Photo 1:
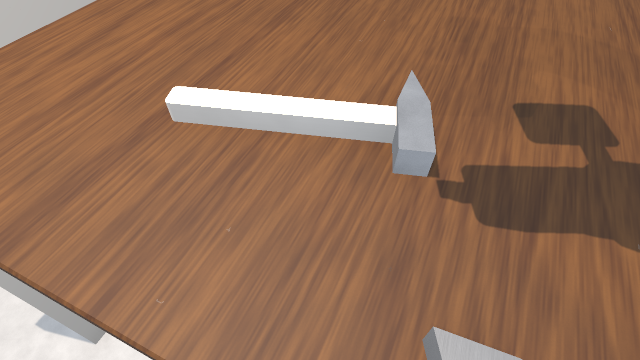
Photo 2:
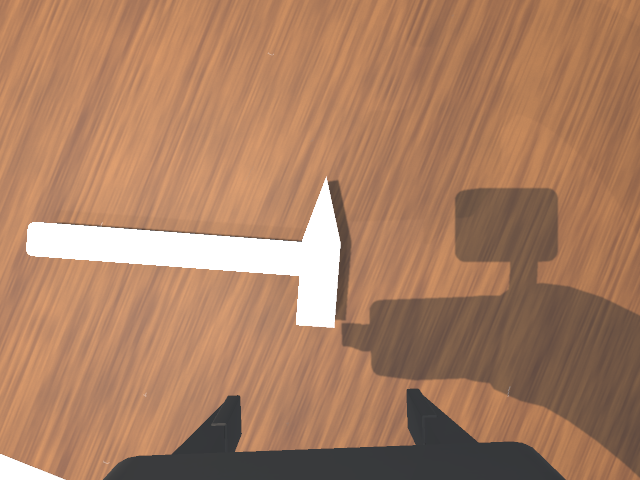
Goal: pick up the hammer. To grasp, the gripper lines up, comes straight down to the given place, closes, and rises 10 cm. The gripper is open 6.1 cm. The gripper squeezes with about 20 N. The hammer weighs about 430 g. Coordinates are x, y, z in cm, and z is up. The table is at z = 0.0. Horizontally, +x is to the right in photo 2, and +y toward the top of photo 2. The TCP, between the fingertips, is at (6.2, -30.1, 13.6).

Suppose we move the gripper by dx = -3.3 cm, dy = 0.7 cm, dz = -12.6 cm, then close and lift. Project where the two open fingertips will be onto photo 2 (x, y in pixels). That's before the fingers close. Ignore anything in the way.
(228, 321) and (317, 318)

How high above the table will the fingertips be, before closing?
1.0 cm

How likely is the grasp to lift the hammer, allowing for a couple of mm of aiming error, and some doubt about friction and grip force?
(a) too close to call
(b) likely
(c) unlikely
c

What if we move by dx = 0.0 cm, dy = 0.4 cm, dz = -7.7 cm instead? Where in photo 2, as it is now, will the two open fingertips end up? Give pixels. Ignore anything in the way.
(268, 345) and (375, 341)

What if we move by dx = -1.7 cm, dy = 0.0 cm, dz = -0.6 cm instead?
(199, 408) and (359, 402)

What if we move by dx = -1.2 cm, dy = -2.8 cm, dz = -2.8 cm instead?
(226, 448) and (364, 443)

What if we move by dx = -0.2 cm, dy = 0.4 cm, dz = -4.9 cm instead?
(255, 361) and (379, 356)

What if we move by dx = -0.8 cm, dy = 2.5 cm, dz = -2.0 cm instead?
(230, 334) and (376, 329)

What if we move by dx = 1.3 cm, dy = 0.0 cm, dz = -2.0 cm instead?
(281, 392) and (425, 387)

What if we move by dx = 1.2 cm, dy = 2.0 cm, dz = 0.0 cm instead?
(272, 359) and (437, 353)

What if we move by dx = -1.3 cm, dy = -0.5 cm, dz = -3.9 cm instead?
(230, 386) and (360, 381)
